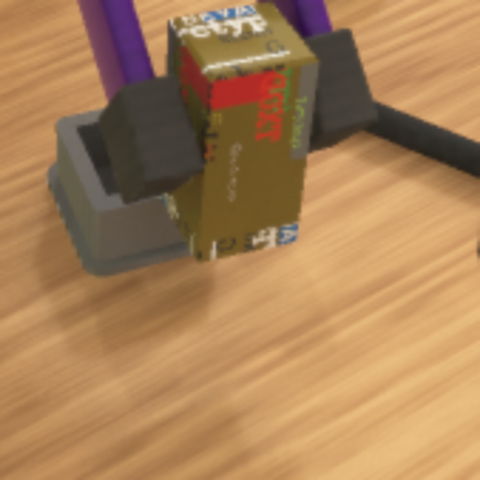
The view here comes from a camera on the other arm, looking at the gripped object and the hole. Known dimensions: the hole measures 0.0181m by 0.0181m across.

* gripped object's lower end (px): (227, 222)
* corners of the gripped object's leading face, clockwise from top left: (166, 202), (252, 184), (290, 242), (200, 262)
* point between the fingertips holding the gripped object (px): (247, 164)
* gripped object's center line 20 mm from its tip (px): (235, 121)
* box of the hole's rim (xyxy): [75, 105, 206, 196]
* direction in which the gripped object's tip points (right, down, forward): [-0.02, 0.76, 0.65]
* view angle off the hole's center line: 46 deg
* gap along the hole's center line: 0.0073 m
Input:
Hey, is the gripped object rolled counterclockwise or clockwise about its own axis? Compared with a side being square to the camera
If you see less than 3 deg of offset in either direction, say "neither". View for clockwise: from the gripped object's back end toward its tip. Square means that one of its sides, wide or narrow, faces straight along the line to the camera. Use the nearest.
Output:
counterclockwise
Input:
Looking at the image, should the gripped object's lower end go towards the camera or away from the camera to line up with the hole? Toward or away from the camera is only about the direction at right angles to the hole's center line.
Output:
away
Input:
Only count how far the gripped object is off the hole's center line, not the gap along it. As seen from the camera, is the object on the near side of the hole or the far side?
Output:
near
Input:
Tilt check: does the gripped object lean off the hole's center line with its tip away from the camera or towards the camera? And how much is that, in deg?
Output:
7 deg towards
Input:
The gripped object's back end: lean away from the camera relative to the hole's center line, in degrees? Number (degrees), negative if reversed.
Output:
7
